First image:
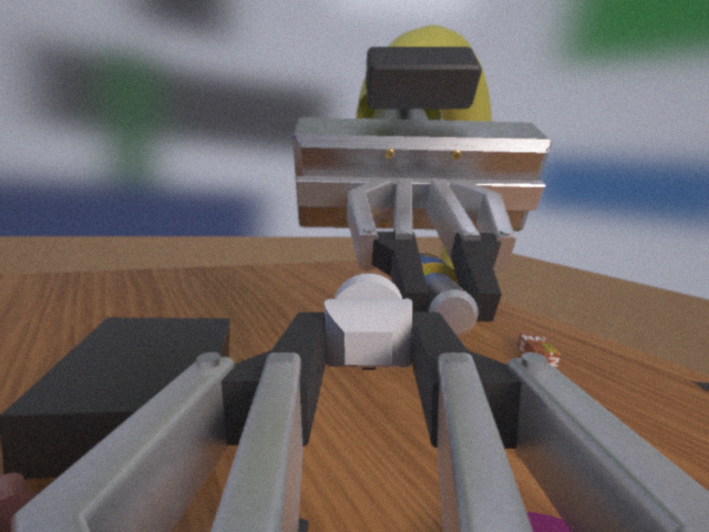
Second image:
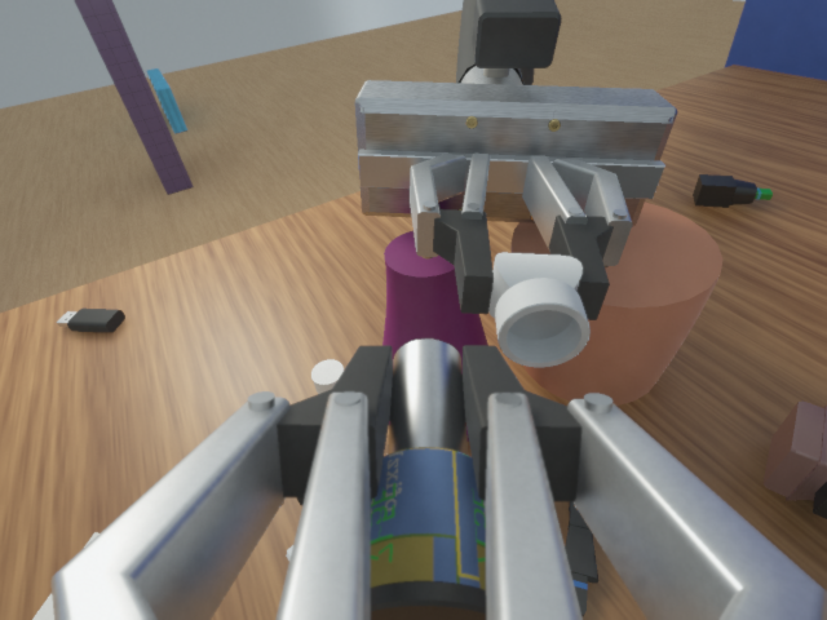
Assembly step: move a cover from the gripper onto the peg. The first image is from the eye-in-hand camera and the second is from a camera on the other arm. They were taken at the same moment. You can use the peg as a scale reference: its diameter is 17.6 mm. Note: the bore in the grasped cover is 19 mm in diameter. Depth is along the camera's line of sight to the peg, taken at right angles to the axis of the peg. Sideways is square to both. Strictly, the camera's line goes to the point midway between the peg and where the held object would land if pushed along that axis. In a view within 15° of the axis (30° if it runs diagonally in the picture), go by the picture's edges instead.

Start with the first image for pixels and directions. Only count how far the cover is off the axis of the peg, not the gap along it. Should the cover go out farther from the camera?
Yes

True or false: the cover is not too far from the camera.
True

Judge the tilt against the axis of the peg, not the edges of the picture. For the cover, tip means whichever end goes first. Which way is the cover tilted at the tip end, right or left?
Right

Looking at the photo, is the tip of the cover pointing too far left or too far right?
It's pointing too far right.

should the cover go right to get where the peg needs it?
yes

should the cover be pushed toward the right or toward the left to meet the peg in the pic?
toward the right
